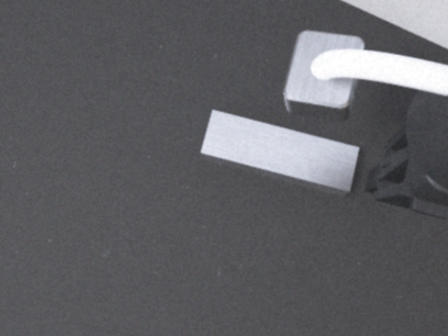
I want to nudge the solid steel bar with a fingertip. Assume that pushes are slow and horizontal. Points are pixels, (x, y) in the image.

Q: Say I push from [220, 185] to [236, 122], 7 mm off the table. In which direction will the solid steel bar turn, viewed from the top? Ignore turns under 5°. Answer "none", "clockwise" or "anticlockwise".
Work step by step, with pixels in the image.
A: In the image, it goes mostly up.
The center of mass is at [277, 153].
The push's line passes left of the center of mass.
Pushing up, left of the center of mass, turns it clockwise.
Answer: clockwise
